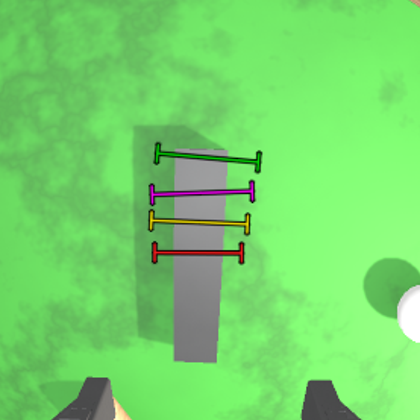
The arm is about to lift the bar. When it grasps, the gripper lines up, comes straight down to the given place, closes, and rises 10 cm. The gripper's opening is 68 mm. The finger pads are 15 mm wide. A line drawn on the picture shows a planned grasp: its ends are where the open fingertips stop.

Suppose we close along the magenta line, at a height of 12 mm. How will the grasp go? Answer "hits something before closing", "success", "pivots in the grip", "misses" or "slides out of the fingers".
success
